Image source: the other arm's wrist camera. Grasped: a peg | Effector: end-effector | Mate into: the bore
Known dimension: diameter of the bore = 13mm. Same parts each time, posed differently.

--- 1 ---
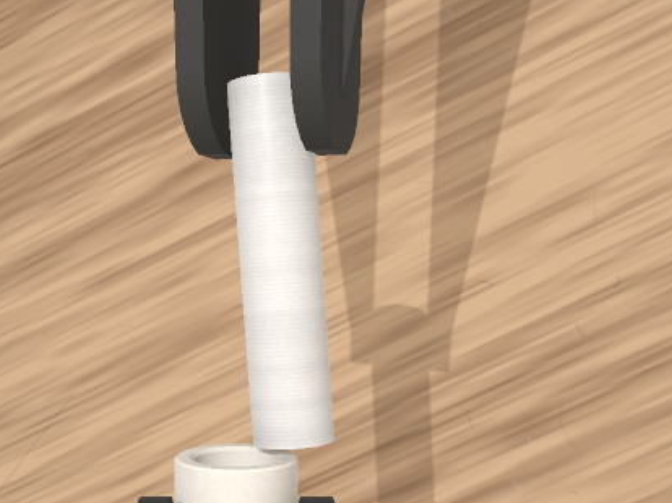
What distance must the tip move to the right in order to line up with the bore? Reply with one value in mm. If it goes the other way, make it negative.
-8.9
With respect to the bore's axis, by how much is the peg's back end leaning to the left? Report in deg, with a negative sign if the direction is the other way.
+4.2
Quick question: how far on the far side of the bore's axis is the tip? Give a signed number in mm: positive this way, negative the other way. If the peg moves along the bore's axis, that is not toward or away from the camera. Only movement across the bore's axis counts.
+5.4
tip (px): (293, 441)
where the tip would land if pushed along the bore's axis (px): (293, 448)

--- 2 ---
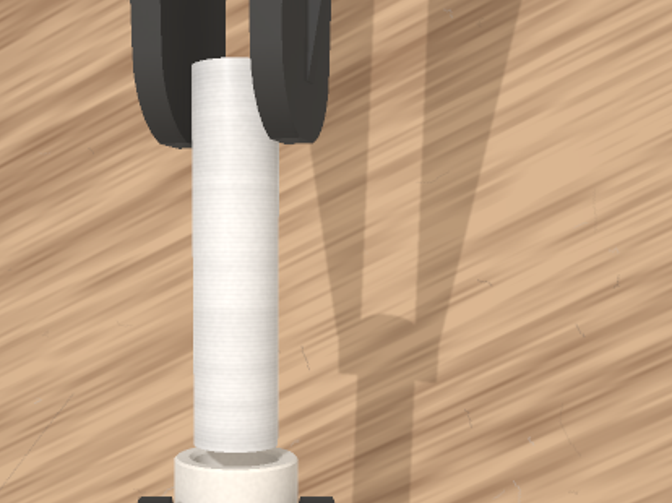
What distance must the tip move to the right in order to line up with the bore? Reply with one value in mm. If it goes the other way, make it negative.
0.0
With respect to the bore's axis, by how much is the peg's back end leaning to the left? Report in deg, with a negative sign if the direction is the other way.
0.0
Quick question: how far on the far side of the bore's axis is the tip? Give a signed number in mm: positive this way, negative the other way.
0.0
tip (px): (236, 443)
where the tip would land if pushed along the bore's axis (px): (236, 455)

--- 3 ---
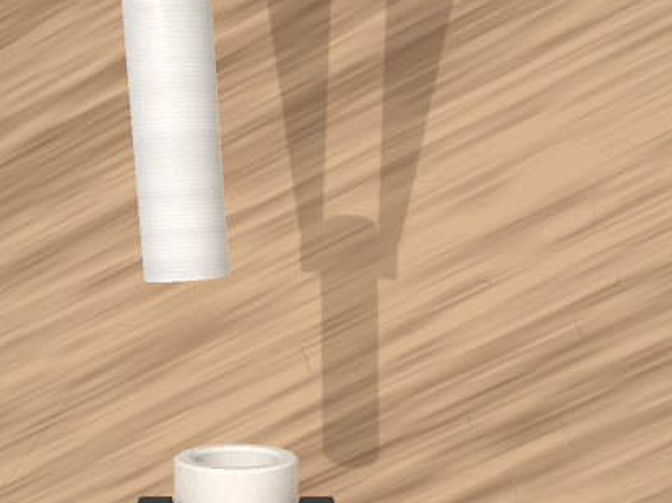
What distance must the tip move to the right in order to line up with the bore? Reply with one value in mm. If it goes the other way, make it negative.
+7.2
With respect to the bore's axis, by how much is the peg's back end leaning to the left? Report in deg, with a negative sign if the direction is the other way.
+3.7
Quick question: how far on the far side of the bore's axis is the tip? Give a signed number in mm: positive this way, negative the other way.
+1.2
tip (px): (187, 278)
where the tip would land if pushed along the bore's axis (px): (188, 454)

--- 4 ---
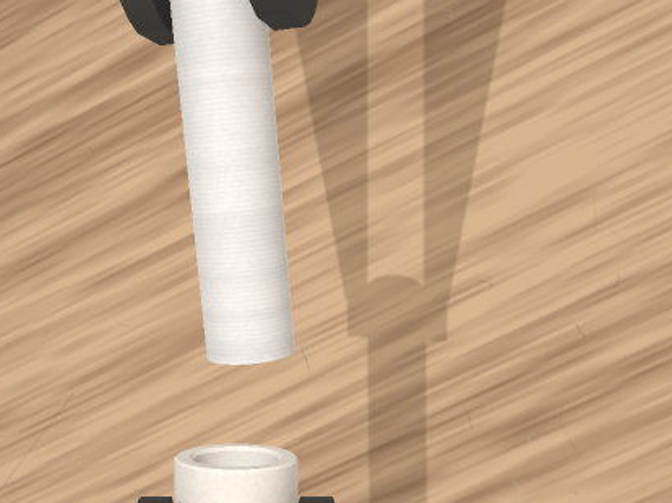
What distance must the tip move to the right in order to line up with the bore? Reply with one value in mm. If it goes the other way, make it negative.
-2.2
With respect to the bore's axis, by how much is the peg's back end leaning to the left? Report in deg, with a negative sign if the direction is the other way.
+5.3
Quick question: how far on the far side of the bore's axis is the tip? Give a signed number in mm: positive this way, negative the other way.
-4.8
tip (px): (251, 353)
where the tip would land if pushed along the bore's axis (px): (251, 463)

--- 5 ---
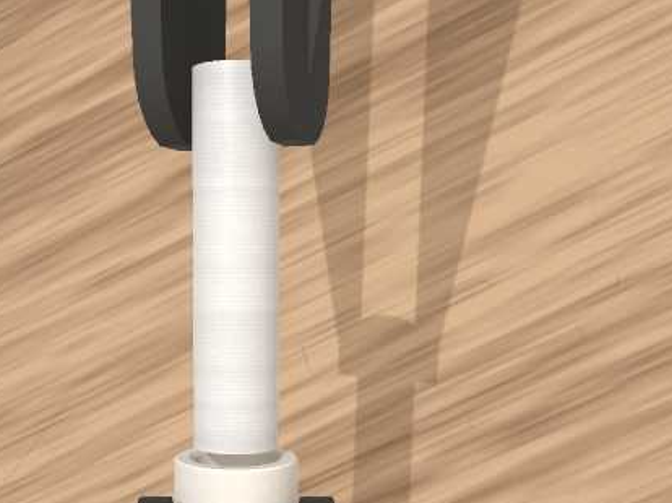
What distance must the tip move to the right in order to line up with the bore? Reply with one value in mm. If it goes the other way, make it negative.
0.0
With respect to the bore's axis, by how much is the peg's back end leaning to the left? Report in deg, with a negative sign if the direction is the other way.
-0.1
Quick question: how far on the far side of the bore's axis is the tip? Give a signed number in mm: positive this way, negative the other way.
-0.1
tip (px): (235, 445)
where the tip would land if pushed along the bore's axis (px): (235, 456)

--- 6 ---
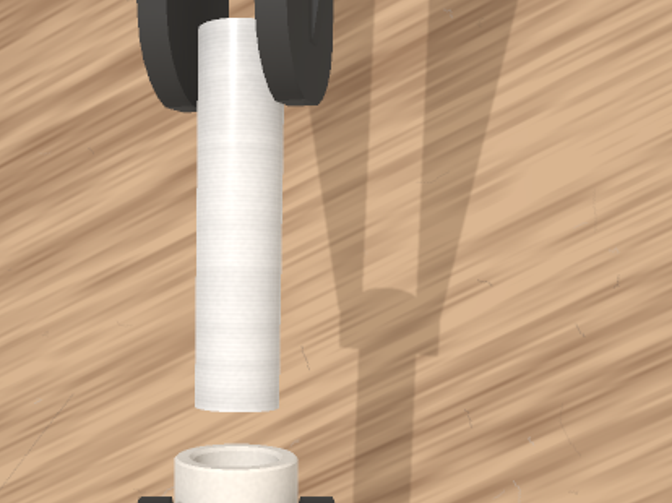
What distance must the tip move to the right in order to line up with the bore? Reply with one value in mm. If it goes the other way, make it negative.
-0.1
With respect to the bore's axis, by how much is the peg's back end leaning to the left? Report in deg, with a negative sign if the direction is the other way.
-0.8
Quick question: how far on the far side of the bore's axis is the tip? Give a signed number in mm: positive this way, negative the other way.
0.0
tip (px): (236, 406)
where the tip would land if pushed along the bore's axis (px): (237, 455)

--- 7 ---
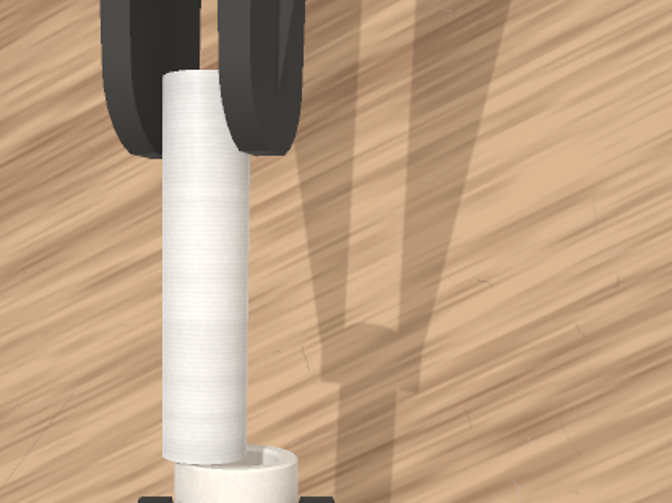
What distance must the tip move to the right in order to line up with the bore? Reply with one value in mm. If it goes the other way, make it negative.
+4.8
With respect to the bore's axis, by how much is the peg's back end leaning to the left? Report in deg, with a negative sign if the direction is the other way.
-0.7
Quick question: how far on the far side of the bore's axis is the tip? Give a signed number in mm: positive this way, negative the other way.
-0.1
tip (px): (204, 454)
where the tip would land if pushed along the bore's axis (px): (204, 456)
